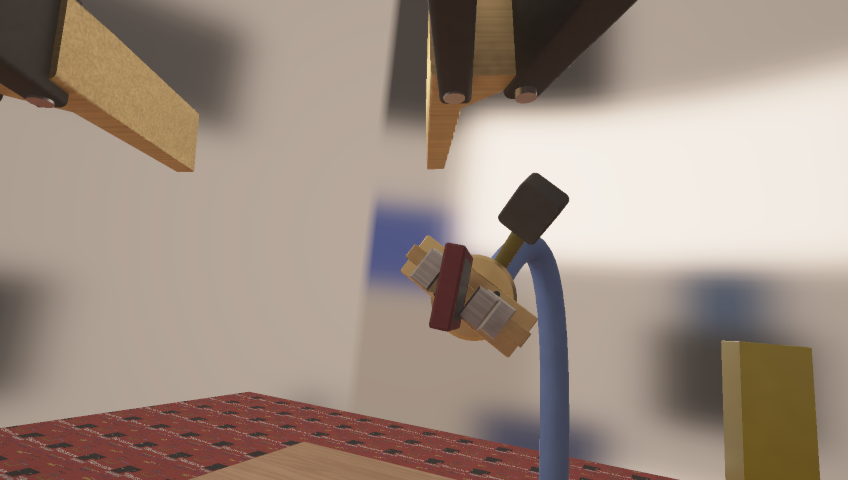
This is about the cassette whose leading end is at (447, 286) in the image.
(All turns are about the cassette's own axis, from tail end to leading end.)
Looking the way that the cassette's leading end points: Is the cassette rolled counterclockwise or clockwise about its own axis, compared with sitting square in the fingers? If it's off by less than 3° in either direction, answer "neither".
Clockwise
